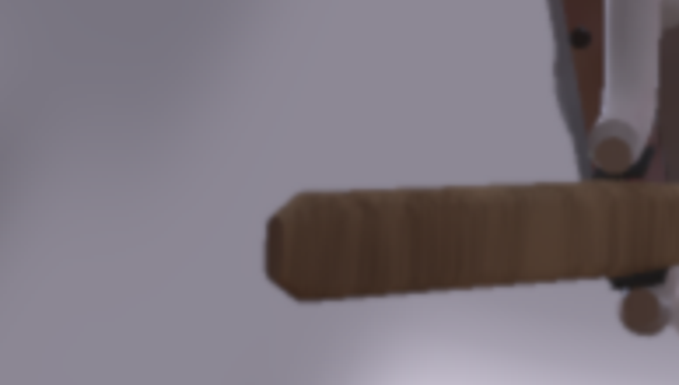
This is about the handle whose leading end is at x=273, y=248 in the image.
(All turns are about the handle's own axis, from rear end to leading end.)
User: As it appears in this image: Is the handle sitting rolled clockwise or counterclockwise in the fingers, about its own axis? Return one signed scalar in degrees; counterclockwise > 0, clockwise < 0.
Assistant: -7
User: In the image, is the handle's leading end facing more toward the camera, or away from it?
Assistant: toward
